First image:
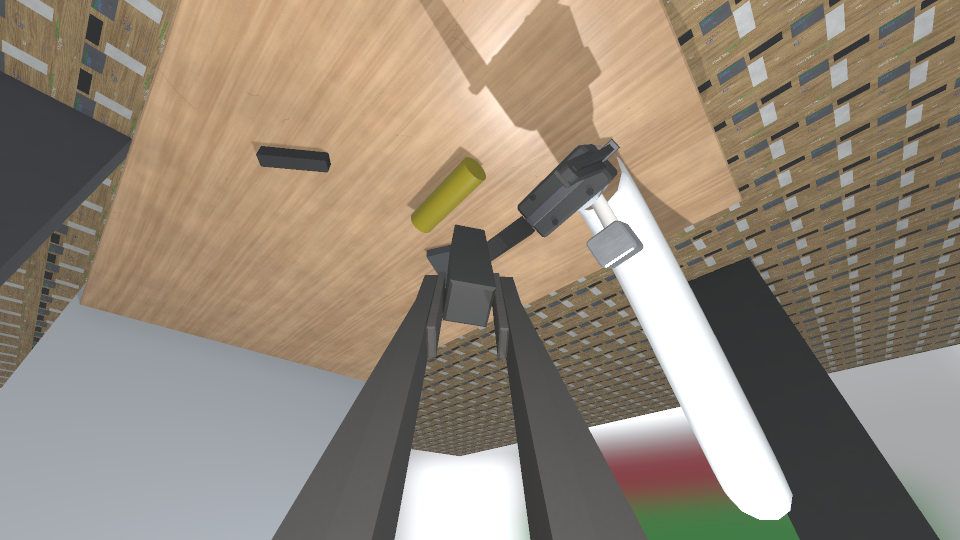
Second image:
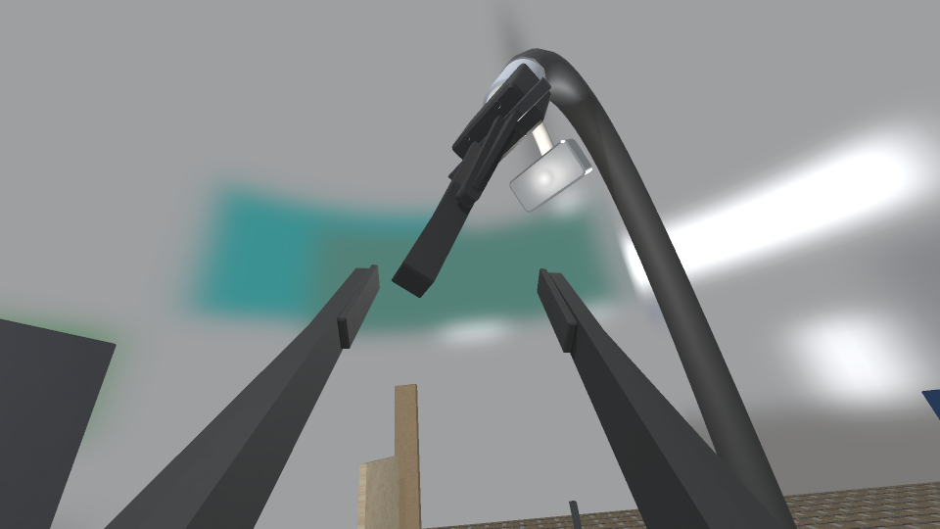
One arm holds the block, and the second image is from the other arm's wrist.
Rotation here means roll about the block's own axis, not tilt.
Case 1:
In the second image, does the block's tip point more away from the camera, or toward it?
toward

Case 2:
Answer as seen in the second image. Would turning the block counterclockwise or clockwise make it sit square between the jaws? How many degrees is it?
clockwise, 9.9°

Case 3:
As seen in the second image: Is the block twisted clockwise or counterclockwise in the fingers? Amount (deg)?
counterclockwise, 9.9°

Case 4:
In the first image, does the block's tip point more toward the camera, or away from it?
away
